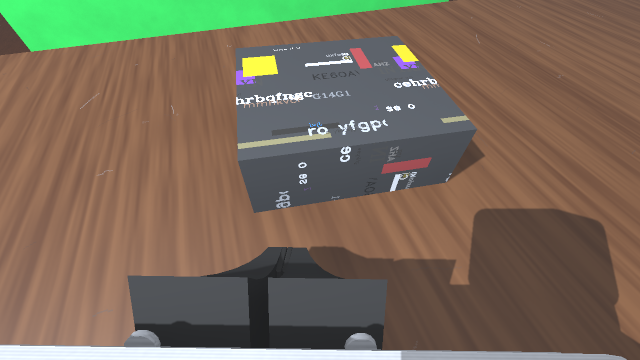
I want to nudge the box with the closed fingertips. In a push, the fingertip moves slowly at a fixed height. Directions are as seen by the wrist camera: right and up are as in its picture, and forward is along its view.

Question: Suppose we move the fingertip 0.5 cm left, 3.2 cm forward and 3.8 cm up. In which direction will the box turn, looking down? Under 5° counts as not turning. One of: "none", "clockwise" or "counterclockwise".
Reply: clockwise

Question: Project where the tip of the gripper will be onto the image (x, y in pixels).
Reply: (284, 157)

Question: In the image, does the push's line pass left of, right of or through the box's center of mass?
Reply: Left of it

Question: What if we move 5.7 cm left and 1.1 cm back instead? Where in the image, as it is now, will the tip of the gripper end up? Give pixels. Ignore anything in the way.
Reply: (91, 275)
